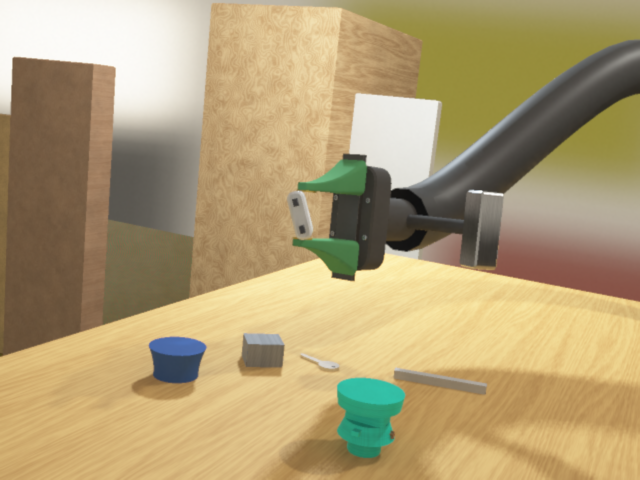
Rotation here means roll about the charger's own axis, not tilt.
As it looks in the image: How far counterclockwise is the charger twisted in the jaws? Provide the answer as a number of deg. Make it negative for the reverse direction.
19
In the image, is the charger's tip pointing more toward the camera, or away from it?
toward
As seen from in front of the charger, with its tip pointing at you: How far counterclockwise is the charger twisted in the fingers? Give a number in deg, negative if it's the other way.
19
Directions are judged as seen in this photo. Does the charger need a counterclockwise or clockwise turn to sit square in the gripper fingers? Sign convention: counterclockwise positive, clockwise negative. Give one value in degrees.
-19
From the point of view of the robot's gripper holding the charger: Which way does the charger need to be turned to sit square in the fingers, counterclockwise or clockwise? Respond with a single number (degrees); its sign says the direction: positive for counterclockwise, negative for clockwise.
19
